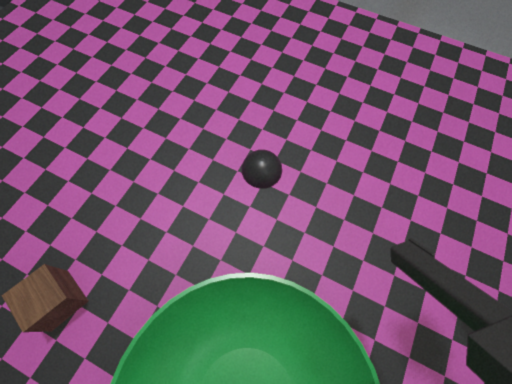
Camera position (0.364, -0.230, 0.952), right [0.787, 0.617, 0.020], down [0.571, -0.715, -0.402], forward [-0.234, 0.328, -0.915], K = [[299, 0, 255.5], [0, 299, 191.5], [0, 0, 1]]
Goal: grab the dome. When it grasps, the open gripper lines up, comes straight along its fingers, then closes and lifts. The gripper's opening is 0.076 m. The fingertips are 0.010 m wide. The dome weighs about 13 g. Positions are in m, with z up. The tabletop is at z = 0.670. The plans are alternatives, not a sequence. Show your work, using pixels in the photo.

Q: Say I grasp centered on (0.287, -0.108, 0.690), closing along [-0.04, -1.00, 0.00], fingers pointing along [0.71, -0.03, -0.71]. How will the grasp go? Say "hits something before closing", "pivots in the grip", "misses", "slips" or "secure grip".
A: Open fingertips: (239, 193) and (288, 142)
Their height above the table: 0.020 m
Way in: clear.
The fingers overlap it by 0.008 m from their tips.
They meet a corner or a slope.
That's too steep for friction to hold.
Answer: slips

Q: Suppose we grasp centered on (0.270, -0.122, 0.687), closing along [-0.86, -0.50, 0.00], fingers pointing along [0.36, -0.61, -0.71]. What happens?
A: Open fingertips: (205, 163) and (280, 173)
Their height above the table: 0.017 m
Way in: clear.
The fingers overlap it by 0.011 m from their tips.
They meet a corner or a slope.
That's too steep for friction to hold.
Answer: It slips out of the fingers as they lift.

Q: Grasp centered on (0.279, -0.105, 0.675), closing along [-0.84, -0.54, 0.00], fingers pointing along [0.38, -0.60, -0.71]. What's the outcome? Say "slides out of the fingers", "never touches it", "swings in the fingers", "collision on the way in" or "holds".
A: Open fingertips: (224, 163) and (296, 170)
Their height above the table: 0.005 m
Way in: clear.
The fingers overlap it by 0.018 m from their tips.
Width at the pads: 0.042 m
Once gripped, the pads press on it about 15° from head-on.
Weight: about 13 g
Center of mass: (262, 166)
The pads can hold that.
Answer: holds
